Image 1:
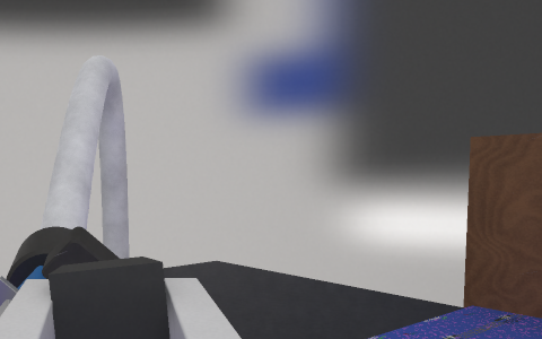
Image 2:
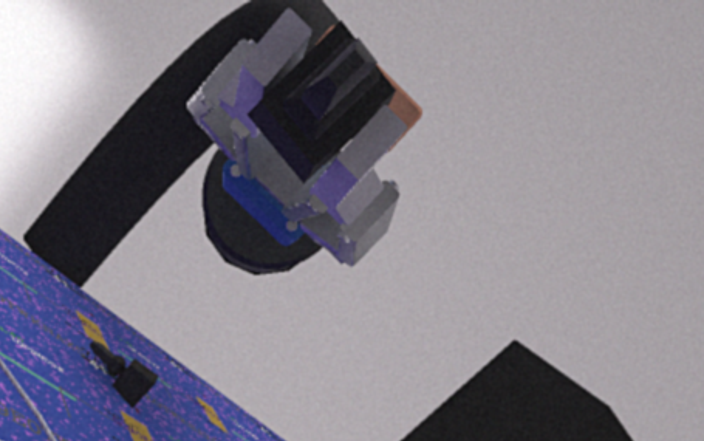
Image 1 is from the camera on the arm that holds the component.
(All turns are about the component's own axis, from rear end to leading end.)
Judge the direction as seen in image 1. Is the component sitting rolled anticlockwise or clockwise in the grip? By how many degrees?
5° anticlockwise
